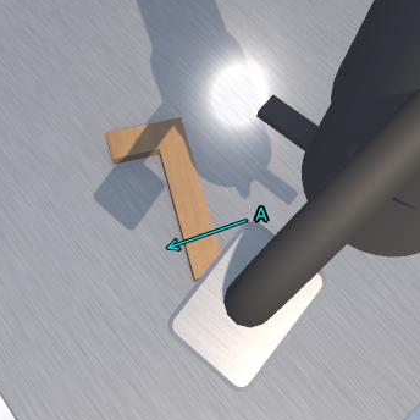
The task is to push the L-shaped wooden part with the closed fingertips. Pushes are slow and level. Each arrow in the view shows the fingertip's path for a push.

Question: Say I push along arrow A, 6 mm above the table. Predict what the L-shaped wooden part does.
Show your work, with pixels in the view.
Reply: The push goes from (246, 220) to (168, 247).
In the view, it goes mostly left.
The center of mass is at (174, 183).
The push's line passes below the center of mass.
Pushing left, below the center of mass, turns it clockwise.
Answer: It slides, and turns clockwise by about 25° (seen from above).
